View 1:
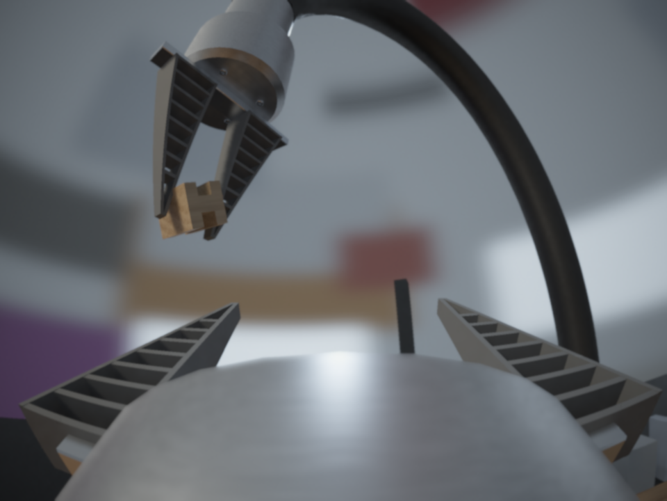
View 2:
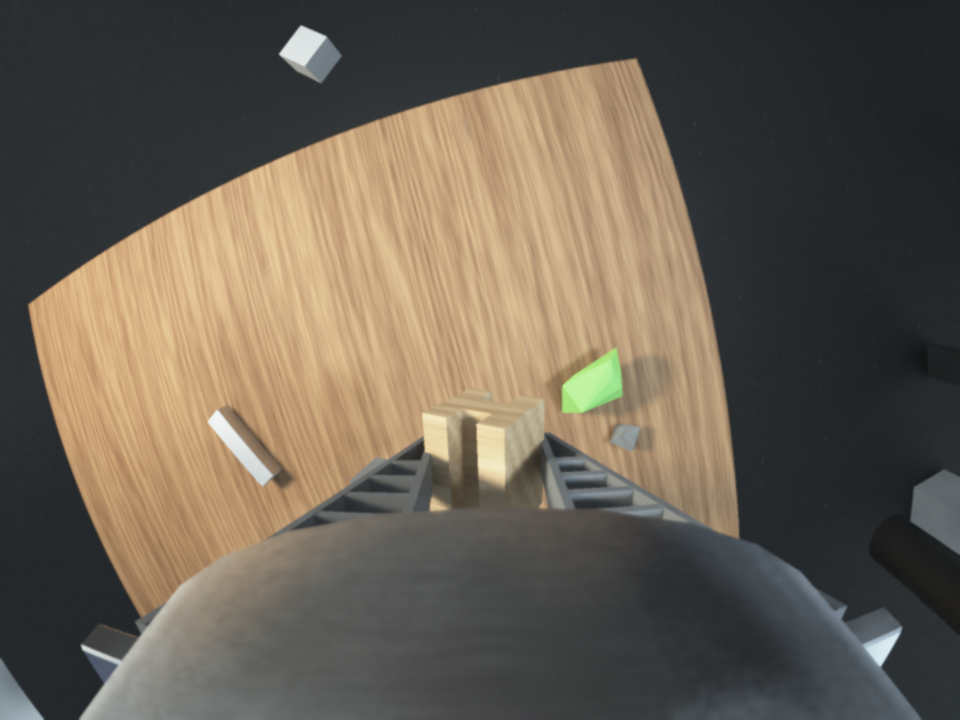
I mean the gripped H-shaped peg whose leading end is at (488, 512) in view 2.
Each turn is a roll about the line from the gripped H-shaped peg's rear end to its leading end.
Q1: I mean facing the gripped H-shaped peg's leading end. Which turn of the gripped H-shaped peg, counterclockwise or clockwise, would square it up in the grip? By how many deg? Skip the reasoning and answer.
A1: 30° clockwise
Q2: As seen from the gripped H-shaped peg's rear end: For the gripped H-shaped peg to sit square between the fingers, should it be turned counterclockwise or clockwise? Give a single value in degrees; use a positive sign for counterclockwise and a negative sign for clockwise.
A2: 30
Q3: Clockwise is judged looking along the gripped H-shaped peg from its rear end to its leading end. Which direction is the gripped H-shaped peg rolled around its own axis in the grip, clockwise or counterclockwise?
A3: clockwise
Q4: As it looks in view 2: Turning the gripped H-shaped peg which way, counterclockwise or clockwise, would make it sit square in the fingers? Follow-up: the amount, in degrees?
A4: 30° counterclockwise
